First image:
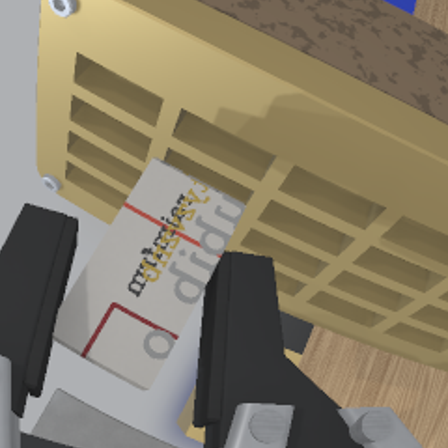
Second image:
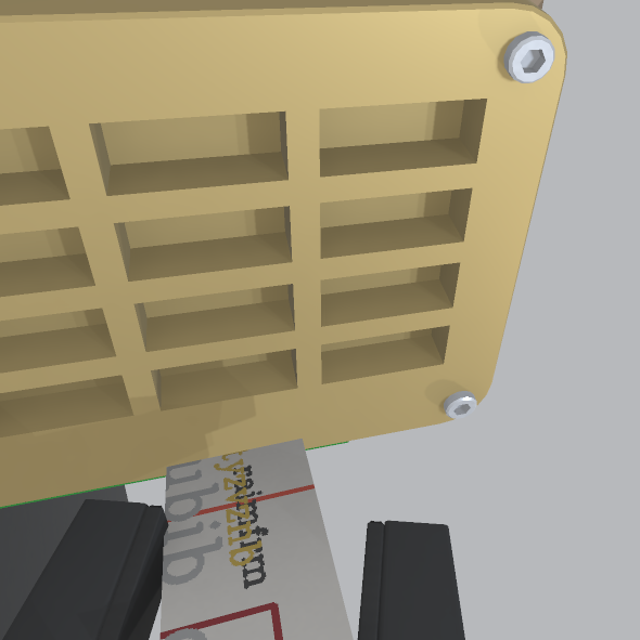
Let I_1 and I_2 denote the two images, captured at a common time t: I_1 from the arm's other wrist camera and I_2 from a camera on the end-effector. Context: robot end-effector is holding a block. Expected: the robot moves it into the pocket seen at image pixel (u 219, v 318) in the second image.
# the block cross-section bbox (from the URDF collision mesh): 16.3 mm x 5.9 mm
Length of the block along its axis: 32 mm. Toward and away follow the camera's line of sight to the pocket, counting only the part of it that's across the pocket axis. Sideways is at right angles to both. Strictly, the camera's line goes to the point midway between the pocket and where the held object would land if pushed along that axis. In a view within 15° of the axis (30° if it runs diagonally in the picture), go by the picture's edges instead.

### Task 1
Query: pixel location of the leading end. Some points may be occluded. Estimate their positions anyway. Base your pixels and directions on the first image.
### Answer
[198, 185]

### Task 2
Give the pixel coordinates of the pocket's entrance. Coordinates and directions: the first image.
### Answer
[205, 181]

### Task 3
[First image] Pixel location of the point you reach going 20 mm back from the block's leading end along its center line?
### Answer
[136, 294]

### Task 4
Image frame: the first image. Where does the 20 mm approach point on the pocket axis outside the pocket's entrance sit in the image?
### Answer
[161, 260]

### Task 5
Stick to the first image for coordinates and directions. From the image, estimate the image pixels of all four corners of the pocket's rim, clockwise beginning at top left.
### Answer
[167, 147], [254, 191], [241, 212], [159, 170]

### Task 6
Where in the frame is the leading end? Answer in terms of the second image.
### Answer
[238, 467]

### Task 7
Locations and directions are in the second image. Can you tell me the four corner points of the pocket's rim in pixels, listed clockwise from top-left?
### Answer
[133, 303], [293, 283], [295, 330], [145, 352]

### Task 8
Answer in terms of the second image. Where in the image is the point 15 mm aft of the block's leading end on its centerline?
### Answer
[249, 563]

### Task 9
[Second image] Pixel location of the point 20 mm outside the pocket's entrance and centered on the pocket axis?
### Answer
[231, 453]

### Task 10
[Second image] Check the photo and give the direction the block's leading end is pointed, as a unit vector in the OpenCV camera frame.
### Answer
[-0.28, -0.37, 0.89]

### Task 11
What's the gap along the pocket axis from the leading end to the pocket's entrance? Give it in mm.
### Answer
12.1 mm

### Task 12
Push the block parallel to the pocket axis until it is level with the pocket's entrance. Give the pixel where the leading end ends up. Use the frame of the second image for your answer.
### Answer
[231, 392]

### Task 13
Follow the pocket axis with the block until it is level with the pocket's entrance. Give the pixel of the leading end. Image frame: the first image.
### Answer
[225, 136]

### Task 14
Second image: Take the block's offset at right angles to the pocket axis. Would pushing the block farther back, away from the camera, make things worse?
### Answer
Yes

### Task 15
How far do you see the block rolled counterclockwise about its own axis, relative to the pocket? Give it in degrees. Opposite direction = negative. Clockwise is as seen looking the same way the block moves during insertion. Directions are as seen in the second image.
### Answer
1

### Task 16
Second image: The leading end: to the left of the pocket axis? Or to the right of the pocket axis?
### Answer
Right

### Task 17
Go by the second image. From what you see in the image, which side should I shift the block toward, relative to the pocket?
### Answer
The left

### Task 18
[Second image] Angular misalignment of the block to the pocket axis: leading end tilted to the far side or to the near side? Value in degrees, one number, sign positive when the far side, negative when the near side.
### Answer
16

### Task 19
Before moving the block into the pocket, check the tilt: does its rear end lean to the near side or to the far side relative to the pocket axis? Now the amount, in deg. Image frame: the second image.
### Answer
16 degrees to the near side
